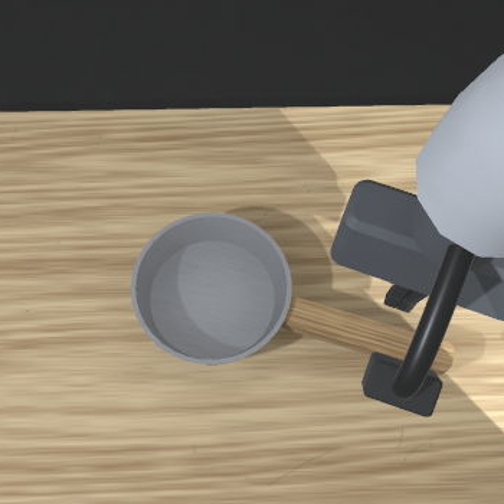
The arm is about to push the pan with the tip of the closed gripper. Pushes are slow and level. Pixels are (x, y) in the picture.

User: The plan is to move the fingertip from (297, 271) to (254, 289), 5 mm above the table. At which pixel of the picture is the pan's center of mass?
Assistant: (227, 299)

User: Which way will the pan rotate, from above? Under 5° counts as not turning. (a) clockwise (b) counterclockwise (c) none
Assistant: c
